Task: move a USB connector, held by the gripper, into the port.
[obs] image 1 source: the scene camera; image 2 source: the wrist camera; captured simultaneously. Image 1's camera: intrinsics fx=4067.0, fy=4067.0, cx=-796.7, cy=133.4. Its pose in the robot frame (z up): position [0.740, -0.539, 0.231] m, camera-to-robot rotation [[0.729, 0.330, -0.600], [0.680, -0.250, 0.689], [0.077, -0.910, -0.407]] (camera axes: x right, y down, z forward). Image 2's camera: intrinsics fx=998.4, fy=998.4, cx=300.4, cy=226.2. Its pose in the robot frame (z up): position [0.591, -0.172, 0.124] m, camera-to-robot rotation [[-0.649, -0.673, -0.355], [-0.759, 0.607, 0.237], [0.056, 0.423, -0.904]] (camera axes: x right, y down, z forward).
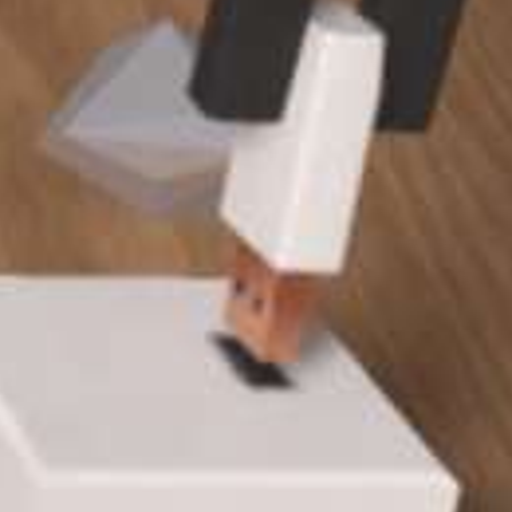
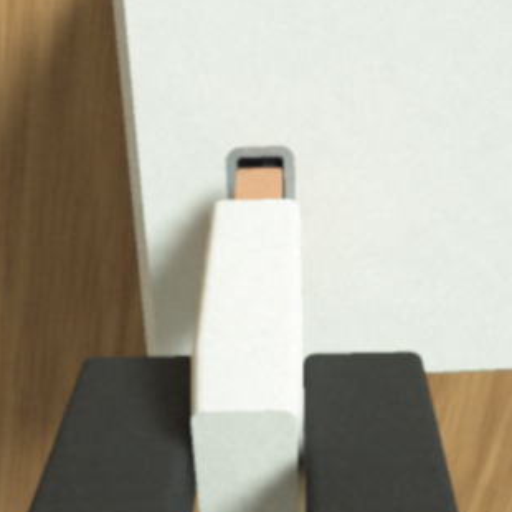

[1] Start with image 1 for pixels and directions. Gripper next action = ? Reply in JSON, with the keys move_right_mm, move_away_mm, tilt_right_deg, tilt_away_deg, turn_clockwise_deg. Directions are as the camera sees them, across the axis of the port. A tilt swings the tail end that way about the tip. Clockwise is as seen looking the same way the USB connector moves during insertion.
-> {"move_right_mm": -0.1, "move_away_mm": 0.1, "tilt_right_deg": 0, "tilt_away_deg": -5, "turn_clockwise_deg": 0}
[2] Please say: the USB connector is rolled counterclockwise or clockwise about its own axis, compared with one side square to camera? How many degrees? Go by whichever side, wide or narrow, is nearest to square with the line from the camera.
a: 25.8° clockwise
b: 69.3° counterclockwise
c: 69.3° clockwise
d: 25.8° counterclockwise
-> d
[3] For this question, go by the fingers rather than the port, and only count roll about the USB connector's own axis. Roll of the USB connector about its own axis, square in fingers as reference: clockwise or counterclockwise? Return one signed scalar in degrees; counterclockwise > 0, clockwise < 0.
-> 0.0
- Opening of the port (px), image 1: (252, 361)
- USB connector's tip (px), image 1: (258, 343)
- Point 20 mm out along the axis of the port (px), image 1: (285, 203)
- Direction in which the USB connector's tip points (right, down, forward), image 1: [-0.11, 0.94, 0.32]
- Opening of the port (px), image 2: (262, 211)
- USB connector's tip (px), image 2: (261, 219)
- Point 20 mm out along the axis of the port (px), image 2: (266, 304)
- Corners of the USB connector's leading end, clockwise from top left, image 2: (237, 168), (282, 167), (284, 267), (242, 268)
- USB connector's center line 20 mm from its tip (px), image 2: (256, 333)
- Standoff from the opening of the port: 2 mm
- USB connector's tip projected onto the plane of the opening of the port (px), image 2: (261, 209)
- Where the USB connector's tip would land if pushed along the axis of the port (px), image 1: (254, 362)
